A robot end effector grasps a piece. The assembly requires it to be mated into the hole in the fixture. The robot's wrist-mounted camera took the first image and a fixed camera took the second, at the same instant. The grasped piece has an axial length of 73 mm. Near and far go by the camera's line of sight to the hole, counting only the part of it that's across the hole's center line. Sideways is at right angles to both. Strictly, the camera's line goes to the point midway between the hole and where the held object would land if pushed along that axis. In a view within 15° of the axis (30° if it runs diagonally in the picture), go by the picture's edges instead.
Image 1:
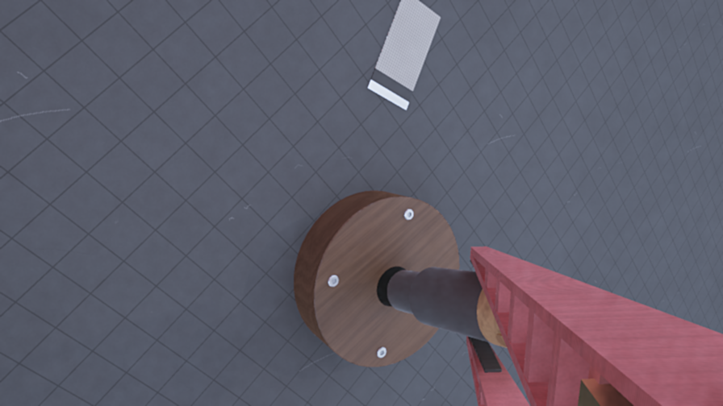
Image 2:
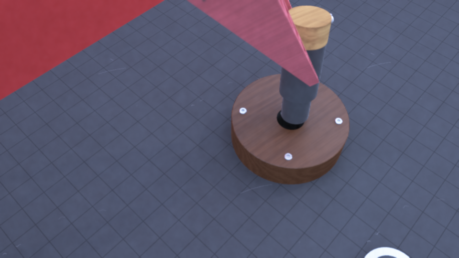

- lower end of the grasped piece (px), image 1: (403, 290)
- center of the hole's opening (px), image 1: (394, 286)
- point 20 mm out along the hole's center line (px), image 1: (420, 300)
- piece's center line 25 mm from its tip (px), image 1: (438, 297)
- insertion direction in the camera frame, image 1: [-0.52, -0.15, 0.84]
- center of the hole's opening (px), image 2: (290, 118)
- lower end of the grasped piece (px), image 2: (294, 115)
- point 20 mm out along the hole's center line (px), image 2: (294, 100)
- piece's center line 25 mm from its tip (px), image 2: (298, 85)
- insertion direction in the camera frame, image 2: [-0.01, 0.58, 0.82]
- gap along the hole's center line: 4.5 mm
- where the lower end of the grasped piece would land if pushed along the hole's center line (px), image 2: (293, 119)
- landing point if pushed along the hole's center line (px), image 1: (397, 287)
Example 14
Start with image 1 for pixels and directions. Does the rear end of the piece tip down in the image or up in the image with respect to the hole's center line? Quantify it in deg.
10° up
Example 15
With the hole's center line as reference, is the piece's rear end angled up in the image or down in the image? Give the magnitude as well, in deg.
10° up
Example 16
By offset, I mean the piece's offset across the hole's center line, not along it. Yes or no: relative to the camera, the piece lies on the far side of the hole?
Yes
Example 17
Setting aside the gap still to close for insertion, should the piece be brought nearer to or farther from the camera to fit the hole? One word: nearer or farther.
nearer
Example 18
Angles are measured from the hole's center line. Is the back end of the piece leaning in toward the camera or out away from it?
toward
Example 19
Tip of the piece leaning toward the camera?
No
